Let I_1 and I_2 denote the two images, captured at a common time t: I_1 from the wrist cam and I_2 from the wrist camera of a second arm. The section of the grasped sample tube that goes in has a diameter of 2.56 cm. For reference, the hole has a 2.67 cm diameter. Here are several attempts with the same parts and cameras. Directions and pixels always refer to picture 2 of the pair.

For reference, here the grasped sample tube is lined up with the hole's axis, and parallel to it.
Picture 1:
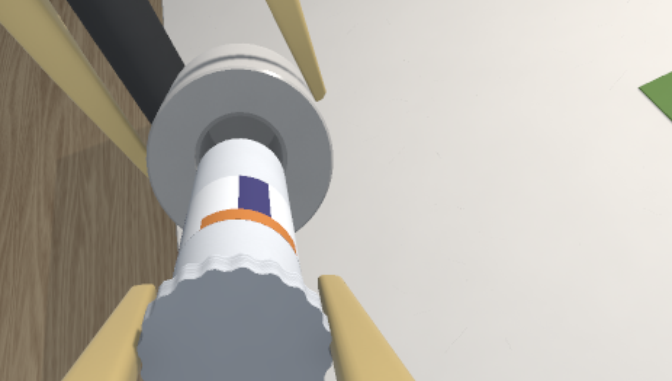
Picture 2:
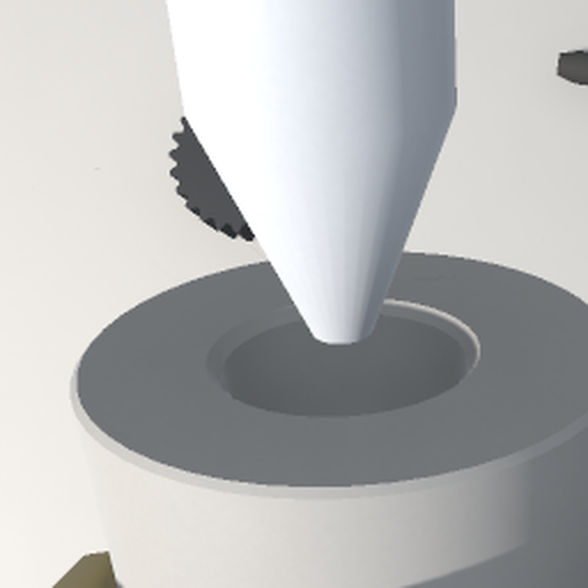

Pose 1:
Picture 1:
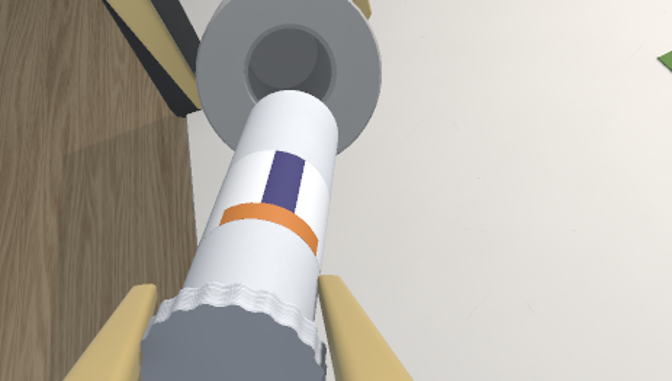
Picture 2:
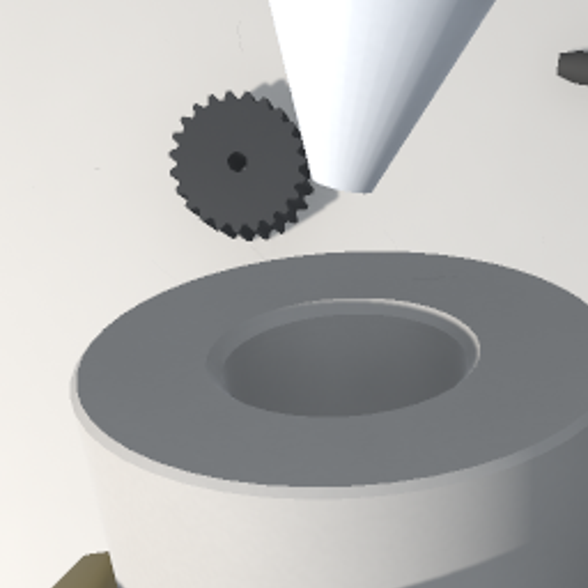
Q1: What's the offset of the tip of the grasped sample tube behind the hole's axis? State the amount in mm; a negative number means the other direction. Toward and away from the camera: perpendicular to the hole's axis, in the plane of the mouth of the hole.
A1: 6.2
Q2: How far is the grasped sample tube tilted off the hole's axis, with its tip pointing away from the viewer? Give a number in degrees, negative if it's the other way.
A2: -6

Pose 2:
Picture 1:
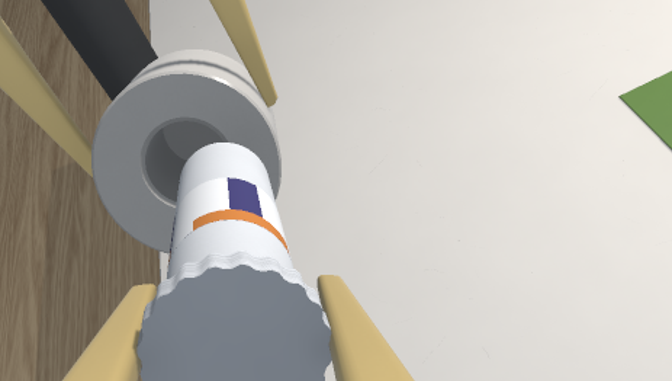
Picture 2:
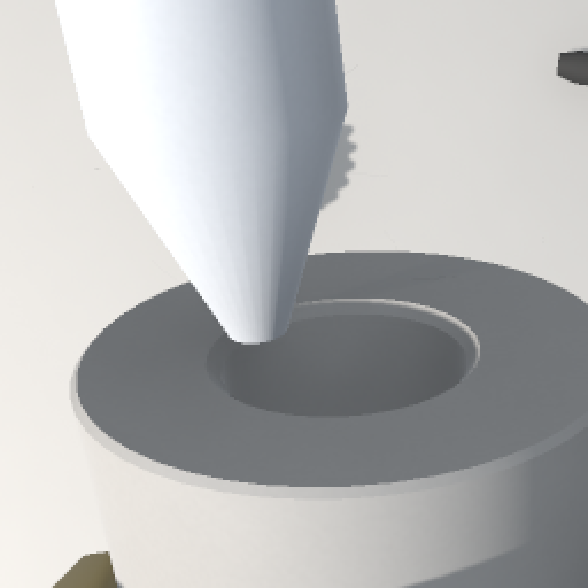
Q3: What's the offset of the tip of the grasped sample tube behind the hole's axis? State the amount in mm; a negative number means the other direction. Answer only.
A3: 6.4
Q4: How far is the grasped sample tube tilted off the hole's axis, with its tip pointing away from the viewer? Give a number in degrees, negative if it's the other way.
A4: -2

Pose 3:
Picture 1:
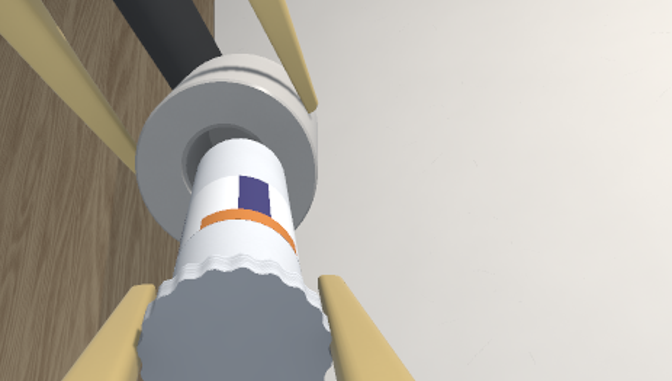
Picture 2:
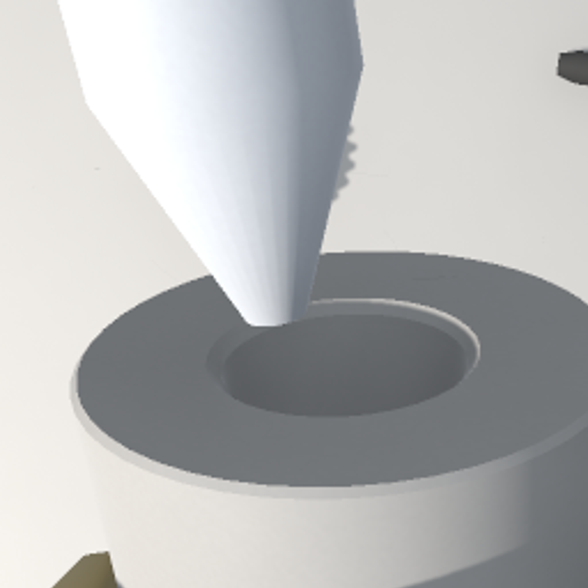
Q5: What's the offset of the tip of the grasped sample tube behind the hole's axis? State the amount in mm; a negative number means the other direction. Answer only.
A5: -0.6
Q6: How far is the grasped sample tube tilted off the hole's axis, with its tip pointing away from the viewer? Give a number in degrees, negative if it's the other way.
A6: -3

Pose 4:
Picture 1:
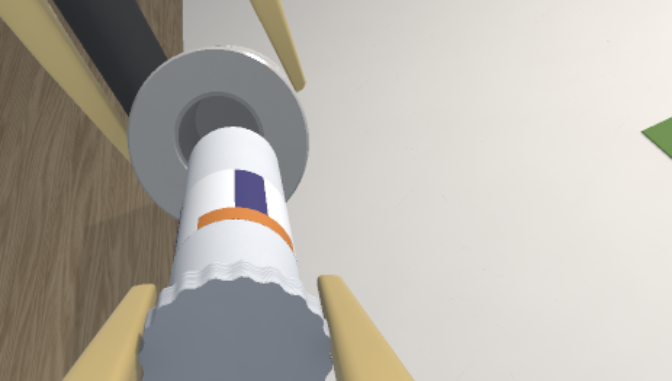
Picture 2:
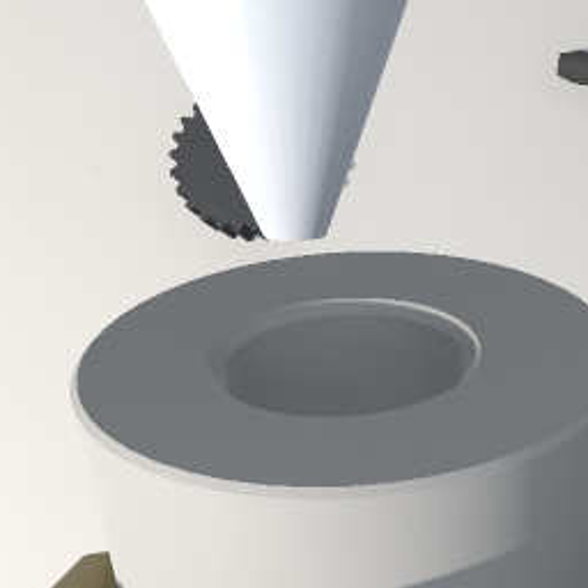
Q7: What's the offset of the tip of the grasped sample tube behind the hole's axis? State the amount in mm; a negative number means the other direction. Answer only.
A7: 3.7
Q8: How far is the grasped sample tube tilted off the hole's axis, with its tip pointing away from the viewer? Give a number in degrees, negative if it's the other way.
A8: -10

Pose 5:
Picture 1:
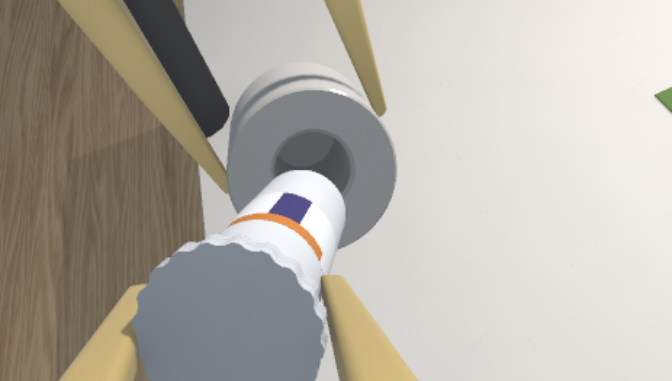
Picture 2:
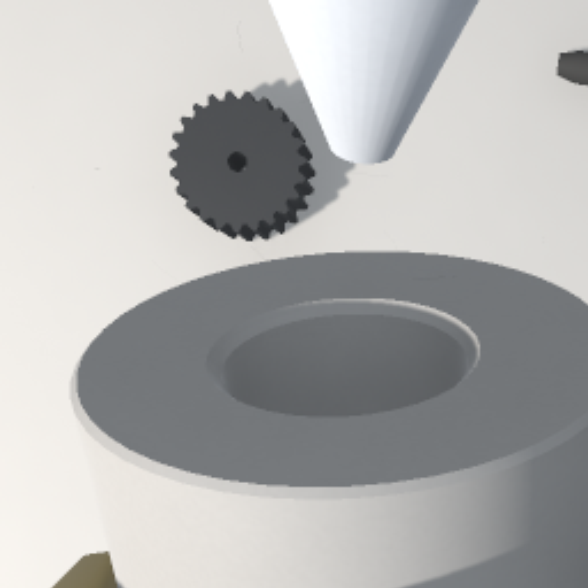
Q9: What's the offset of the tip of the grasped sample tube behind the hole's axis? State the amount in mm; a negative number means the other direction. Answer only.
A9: 1.2
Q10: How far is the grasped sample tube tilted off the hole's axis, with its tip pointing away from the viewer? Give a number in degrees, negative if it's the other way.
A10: 12
